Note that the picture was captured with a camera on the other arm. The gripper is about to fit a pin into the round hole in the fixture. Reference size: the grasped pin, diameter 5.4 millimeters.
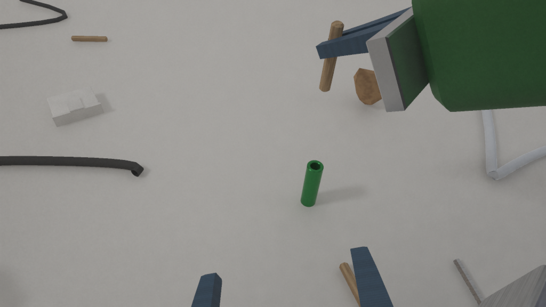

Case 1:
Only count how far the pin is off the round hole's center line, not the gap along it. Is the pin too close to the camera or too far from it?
Too far

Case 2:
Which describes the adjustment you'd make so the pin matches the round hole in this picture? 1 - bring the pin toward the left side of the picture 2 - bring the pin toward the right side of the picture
2

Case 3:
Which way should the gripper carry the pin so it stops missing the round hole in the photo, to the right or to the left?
It should carry it to the right.

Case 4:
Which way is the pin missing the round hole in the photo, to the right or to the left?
It's missing it to the left.
